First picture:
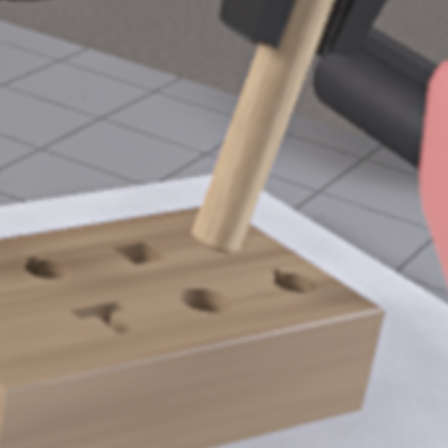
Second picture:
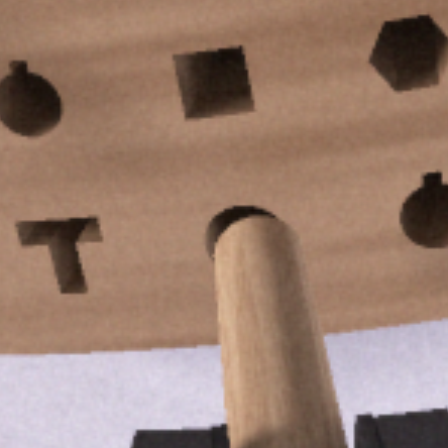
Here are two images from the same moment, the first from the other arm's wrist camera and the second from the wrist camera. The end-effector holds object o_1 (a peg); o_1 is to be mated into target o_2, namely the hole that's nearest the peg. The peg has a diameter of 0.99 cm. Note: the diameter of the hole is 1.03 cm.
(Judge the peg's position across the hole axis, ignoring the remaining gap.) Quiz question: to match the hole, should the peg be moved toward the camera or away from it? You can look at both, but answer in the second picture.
Away from it
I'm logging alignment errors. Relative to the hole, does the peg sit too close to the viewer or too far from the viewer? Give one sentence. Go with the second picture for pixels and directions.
It sits too close to the viewer.
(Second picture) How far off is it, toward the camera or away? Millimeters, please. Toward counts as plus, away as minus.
+4.8 mm
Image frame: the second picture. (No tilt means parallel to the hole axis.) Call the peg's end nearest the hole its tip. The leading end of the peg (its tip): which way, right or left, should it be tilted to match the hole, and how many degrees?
Right, 10°
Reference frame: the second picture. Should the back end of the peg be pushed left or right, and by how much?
Left, 10°
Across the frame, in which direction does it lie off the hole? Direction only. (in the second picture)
right
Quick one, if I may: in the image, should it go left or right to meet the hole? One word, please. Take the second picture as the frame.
left
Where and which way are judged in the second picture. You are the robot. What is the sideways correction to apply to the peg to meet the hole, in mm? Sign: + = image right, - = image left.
-1.6 mm
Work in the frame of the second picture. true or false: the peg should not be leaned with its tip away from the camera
true
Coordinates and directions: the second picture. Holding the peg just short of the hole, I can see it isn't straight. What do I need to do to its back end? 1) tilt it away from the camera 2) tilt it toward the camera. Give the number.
1
